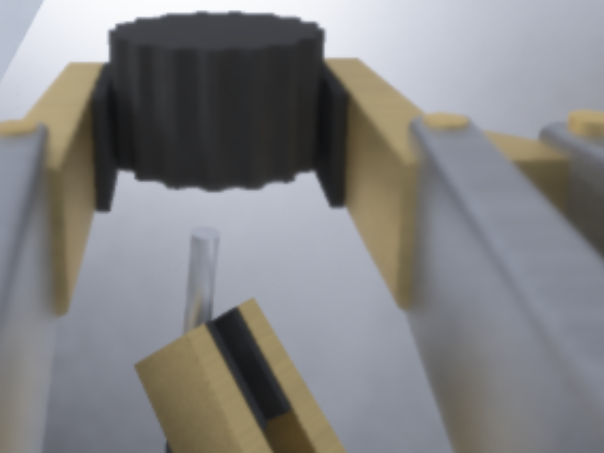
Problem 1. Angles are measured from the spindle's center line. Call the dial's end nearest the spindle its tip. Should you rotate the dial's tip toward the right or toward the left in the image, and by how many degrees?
Toward the left, 6°
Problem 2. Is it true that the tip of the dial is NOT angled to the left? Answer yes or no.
yes
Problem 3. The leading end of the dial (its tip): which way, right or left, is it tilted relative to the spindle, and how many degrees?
Right, 6°
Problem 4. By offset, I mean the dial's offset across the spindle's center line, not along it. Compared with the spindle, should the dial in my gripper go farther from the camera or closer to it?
It should go farther from the camera.
